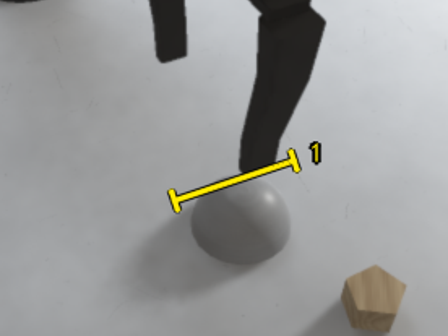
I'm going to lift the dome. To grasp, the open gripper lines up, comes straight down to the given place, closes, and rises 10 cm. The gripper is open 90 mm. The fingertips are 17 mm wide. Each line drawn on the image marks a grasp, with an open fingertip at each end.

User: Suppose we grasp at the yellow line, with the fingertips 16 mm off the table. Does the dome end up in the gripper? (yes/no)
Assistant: no
